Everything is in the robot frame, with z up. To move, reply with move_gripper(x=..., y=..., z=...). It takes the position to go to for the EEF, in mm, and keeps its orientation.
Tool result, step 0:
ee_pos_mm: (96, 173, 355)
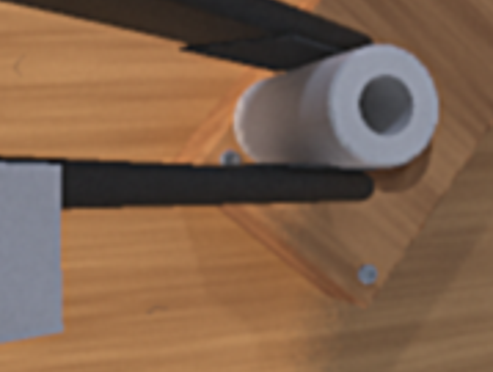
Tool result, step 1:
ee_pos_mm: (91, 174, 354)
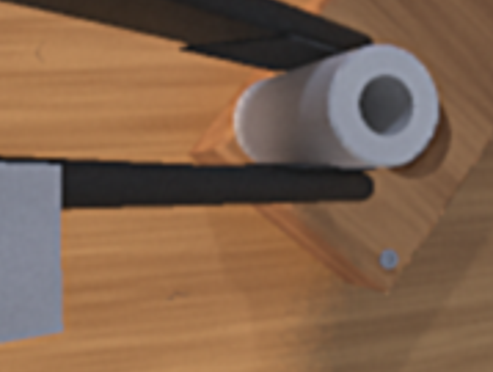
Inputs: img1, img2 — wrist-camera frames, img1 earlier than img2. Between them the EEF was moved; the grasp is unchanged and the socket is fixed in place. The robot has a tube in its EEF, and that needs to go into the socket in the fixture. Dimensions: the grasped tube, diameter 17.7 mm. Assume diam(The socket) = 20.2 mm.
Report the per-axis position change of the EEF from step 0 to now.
(-5, 1, -1)
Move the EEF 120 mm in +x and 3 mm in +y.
move_gripper(x=211, y=177, z=354)
